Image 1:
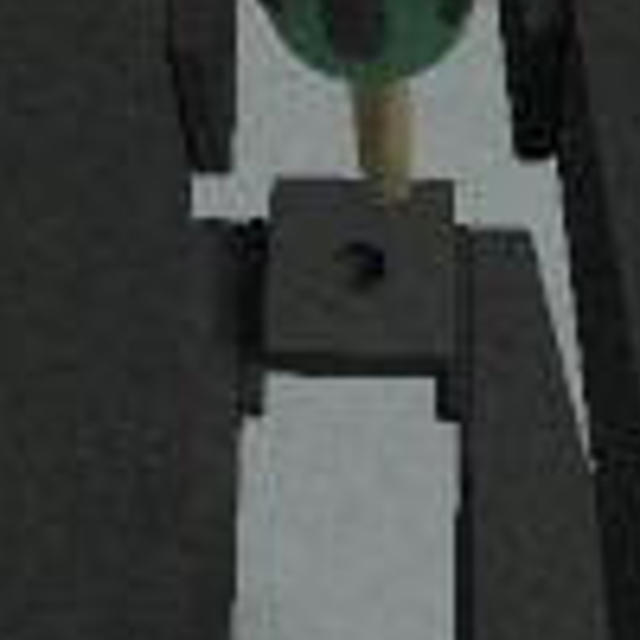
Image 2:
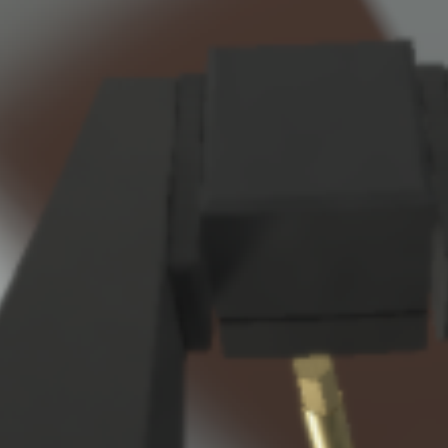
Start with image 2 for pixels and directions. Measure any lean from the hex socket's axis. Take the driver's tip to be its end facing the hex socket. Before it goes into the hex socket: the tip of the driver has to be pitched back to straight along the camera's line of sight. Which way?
Away from the lens
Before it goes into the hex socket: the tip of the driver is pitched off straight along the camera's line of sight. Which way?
Toward the lens
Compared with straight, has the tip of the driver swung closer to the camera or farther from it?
closer
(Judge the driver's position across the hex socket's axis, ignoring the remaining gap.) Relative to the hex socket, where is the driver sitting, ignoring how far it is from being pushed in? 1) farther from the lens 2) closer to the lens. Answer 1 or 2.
1
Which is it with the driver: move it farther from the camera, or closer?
Move it closer to the camera, 3.9 mm.
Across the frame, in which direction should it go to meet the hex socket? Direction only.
right
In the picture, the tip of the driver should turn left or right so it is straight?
right
